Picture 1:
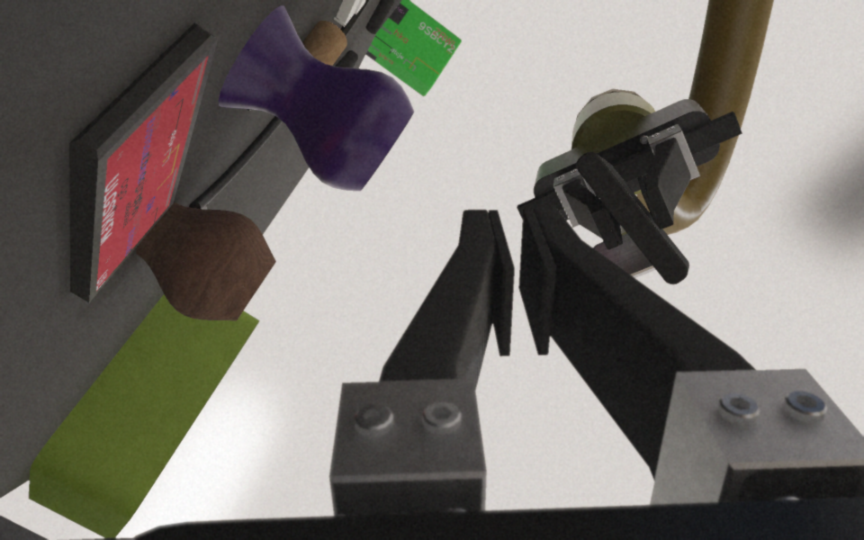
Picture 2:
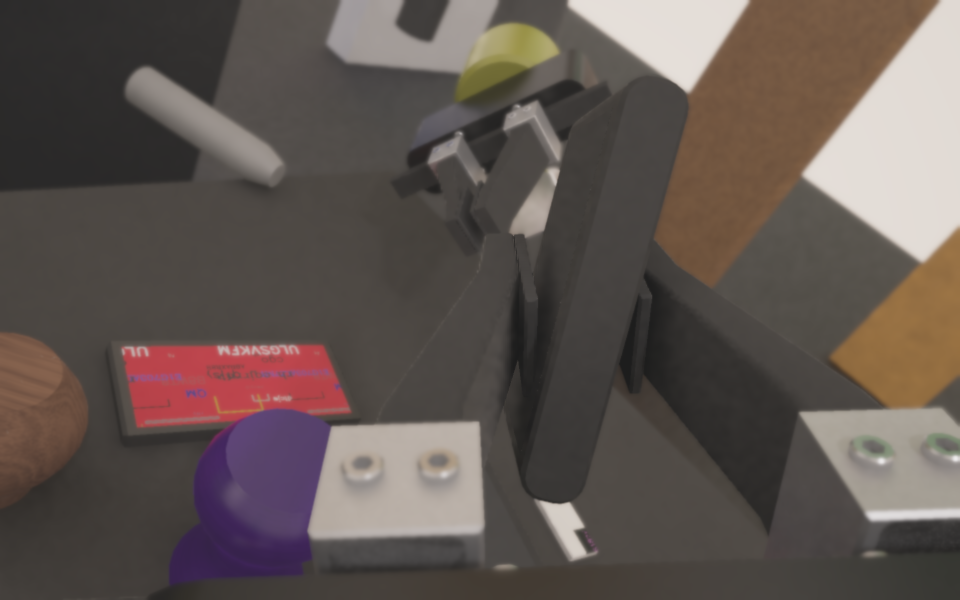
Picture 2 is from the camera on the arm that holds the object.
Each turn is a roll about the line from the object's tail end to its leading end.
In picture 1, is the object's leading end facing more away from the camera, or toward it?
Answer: Toward
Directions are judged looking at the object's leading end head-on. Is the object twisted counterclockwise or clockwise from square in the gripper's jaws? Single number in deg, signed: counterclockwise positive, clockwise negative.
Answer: +15.5
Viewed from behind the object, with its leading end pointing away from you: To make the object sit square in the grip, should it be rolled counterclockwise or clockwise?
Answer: Counterclockwise
